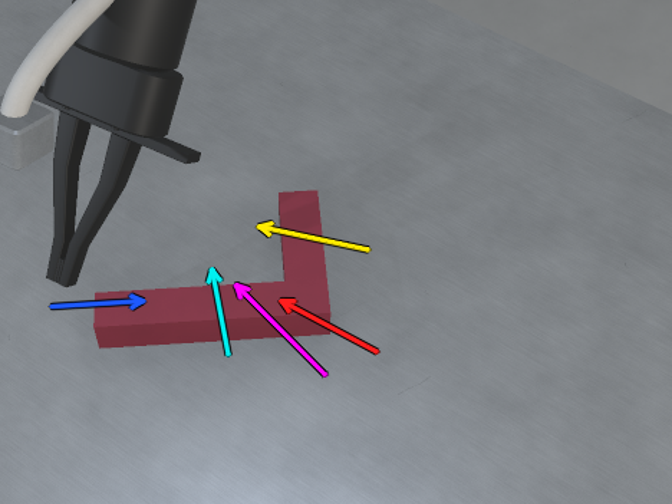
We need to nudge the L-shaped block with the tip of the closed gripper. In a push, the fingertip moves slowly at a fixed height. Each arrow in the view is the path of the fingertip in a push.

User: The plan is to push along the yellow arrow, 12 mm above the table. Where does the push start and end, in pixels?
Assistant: From [368, 249] to [259, 226]

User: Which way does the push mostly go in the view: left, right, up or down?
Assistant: left

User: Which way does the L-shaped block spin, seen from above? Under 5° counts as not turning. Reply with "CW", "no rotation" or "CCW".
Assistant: CCW
